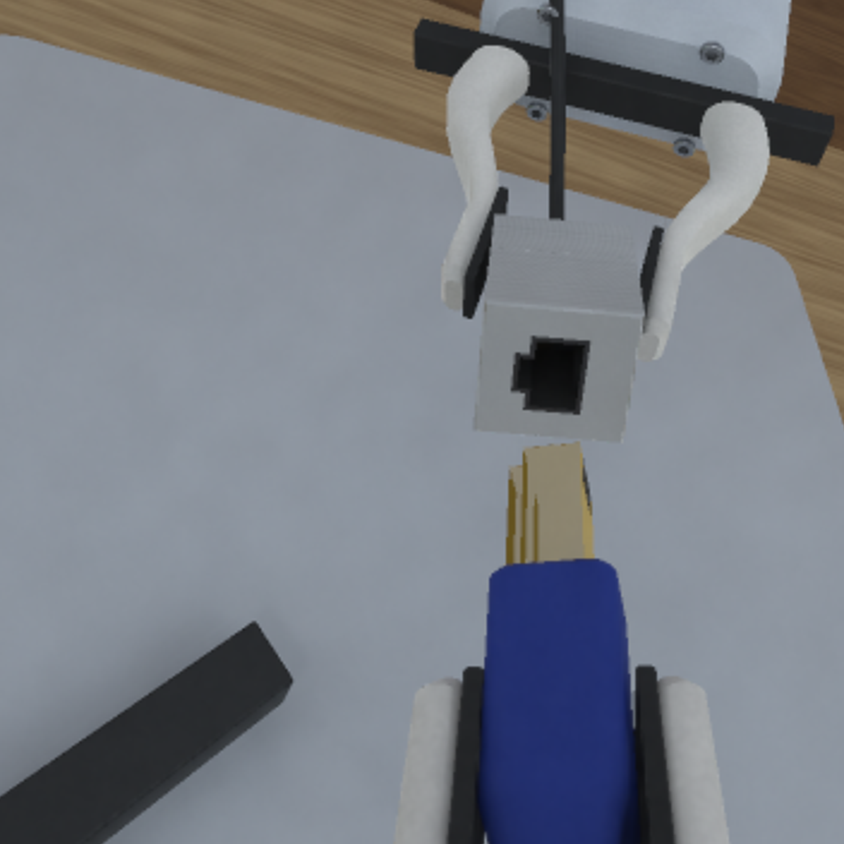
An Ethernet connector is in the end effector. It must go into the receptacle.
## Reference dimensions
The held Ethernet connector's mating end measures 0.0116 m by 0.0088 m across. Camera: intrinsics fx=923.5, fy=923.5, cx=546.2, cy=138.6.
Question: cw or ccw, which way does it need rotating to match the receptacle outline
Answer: cw

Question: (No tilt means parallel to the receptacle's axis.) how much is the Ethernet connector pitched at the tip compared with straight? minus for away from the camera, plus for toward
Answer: +12°

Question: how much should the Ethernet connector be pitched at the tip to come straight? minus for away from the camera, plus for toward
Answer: -12°

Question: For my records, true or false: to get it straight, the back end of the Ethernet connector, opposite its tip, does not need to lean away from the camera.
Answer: True

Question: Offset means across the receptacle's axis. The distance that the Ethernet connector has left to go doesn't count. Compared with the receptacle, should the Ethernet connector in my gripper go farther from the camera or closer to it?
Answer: It should go farther from the camera.

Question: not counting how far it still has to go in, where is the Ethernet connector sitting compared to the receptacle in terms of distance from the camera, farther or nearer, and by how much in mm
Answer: nearer, 9.9 mm
